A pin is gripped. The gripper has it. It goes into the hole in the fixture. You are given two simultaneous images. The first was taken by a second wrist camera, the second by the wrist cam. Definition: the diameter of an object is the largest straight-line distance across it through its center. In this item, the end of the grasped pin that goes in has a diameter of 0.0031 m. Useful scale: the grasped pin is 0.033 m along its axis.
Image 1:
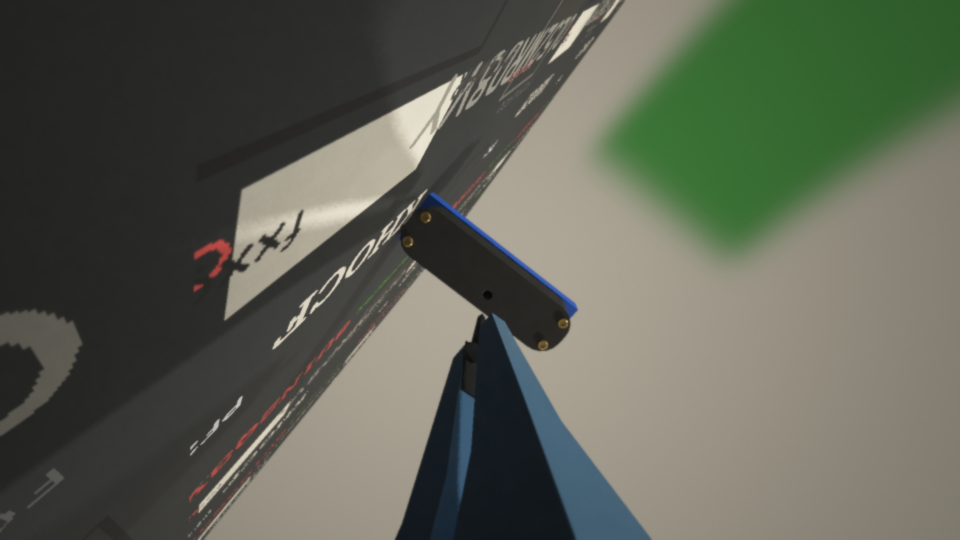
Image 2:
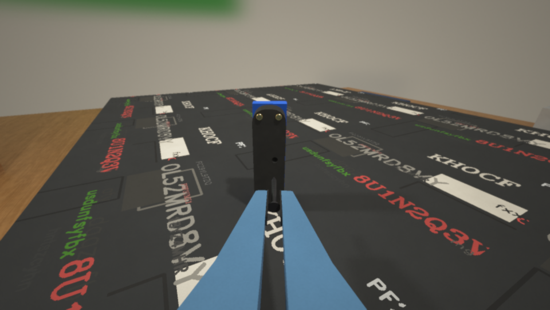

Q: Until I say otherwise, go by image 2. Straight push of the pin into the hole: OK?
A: Yes. It's lined up and straight, so push it straight in.
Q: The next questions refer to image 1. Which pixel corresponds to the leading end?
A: (482, 314)
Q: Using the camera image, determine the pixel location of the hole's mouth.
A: (487, 295)
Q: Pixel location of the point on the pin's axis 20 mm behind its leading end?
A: (477, 335)
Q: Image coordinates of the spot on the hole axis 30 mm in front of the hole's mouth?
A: (481, 319)
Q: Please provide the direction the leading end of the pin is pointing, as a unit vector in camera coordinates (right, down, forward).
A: [0.11, -0.25, 0.96]
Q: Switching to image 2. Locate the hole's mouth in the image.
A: (274, 160)
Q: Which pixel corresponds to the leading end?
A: (274, 177)
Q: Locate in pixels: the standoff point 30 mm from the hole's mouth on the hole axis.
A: (274, 180)
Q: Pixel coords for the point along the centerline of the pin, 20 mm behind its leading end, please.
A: (274, 193)
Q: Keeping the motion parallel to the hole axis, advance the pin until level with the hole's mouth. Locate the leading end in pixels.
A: (274, 160)
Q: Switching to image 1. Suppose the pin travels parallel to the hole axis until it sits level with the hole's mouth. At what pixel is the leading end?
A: (487, 294)
